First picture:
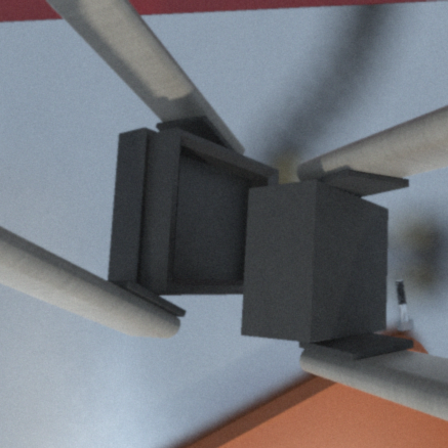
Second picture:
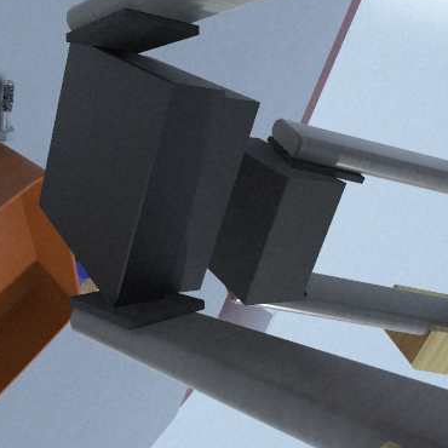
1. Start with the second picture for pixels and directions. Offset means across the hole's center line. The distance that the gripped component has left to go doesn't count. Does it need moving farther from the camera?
No.
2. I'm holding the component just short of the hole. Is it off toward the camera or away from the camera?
It's off away from the camera.
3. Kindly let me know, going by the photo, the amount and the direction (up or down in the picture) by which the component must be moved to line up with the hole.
Up, 13.5 mm
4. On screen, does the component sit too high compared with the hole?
No
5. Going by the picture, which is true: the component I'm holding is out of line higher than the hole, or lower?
lower
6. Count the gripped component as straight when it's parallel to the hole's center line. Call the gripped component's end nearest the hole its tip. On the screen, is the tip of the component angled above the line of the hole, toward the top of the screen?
Yes
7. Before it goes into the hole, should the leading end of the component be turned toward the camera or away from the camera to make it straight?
toward
